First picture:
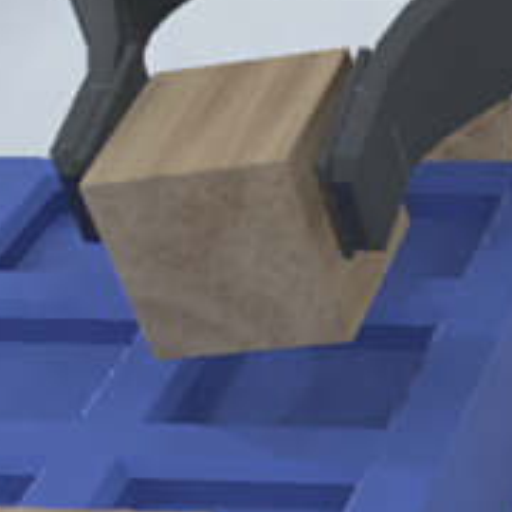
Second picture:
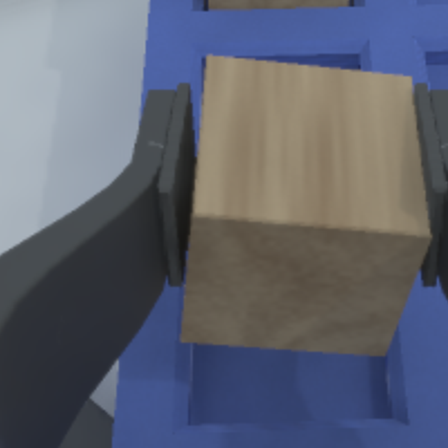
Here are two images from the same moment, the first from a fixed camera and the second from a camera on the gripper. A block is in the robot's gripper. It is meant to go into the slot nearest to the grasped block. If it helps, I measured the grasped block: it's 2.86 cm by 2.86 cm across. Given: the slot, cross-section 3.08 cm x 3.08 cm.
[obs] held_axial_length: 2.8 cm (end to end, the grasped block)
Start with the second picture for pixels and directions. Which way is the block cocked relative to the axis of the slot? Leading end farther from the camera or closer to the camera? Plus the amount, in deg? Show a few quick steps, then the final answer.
Leading end at (284, 267)
20 mm back along its center line: (303, 178)
If it were straight, that would be at (281, 190)
The difference has a component of 13.6 px farther from the camera
At about 6.18 px/mm, that's 13.6 / 6.18 = 2.2 mm
Its tail end leans asin(2.2 / 20) = 6° that way, so its leading end points closer to the camera
Answer: closer, 6°

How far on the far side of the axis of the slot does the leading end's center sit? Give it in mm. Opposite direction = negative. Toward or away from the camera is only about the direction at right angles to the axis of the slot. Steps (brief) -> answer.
The second picture: leading end at (284, 267), slot at (287, 322)
The first picture: leading end at (284, 291), slot at (301, 363)
Let g be the gap along the axis, d the offset away from the second picture's camera, and s the offset to the right in the second picture
s ≈ -0.3 mm
In the second picture it looks 8.1 mm out along the axis: 0.45 g + 0.89 d = 8.1
In the first picture it looks 9.8 mm out along the axis: 0.89 g - 0.43 d + 0.16 s = 9.8
Solving: g = 12.4 mm, d = 2.8 mm
Answer: 2.8

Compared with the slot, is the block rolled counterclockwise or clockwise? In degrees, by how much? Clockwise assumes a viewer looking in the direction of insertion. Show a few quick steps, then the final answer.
Across its leading end, its midline runs from (187, 259) to (378, 275)
Matched to the slot, that would run from (187, 262) to (377, 272)
So it's rolled about 2° clockwise
Answer: clockwise, 2°

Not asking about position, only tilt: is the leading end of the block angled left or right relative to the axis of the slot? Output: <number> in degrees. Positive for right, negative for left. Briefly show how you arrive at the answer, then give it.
Leading end at (284, 267)
20 mm back along its center line: (303, 178)
If it were straight, that would be at (281, 190)
The difference has a component of 22.9 px right
At about 7.55 px/mm, that's 22.9 / 7.55 = 3.0 mm
Its tail end leans asin(3.0 / 20) = 9° that way, so its leading end points left
Answer: -9
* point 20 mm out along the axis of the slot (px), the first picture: (280, 232)
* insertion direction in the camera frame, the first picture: [0.07, 0.84, 0.54]
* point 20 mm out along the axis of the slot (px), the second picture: (285, 257)
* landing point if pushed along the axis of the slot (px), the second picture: (285, 307)
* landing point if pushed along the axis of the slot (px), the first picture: (298, 372)

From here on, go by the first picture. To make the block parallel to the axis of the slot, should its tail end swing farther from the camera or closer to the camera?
farther

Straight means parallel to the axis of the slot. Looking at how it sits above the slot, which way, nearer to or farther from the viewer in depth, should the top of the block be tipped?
Away from the viewer
